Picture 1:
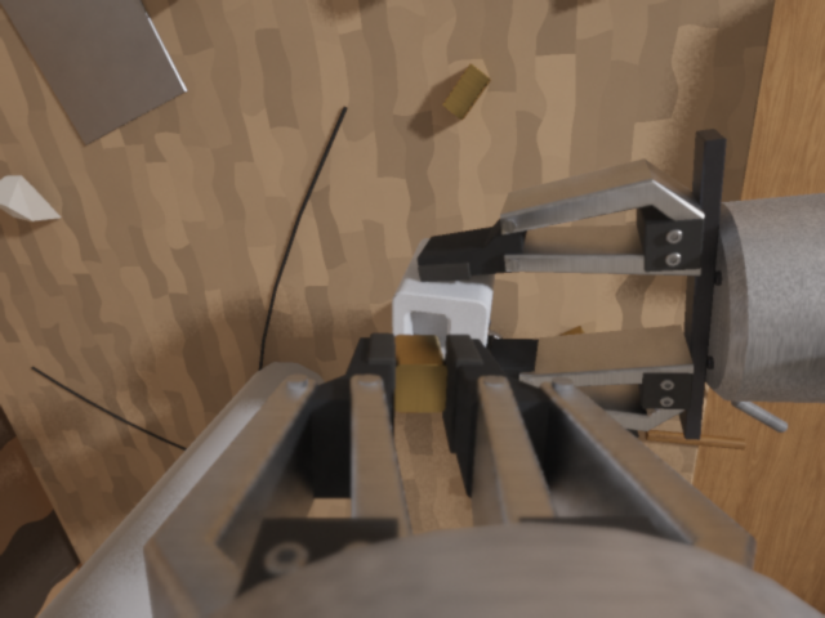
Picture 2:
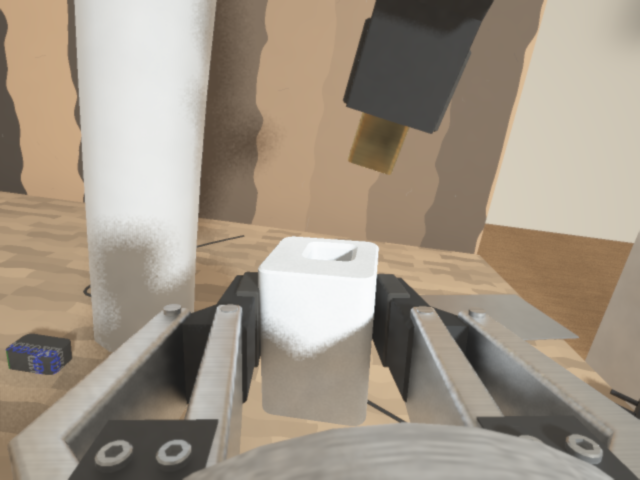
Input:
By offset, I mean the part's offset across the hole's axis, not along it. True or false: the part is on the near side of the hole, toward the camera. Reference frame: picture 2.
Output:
True
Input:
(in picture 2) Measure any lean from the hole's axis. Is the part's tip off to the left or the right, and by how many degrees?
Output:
The left, 15°
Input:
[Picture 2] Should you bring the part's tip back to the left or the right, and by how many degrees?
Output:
The right, 15°
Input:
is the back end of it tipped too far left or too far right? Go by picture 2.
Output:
right
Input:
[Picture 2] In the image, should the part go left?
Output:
Yes
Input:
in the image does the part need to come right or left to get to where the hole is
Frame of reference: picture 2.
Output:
left
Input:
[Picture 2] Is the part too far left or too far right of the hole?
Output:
right
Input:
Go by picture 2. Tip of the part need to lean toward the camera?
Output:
Yes
